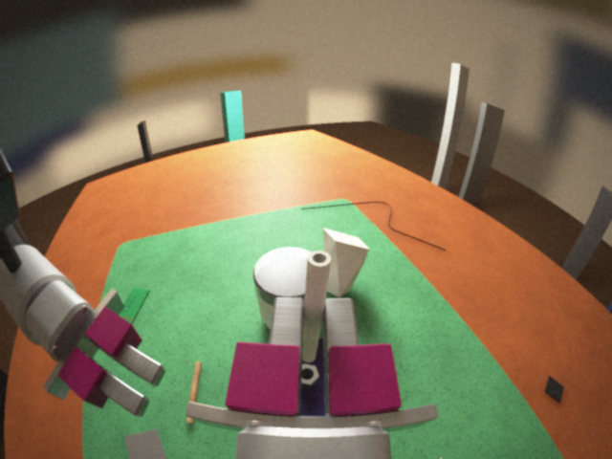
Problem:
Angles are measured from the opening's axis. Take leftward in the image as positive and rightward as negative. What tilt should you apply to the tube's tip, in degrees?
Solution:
-2°
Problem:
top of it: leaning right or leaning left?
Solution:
right
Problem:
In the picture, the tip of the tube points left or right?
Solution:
left
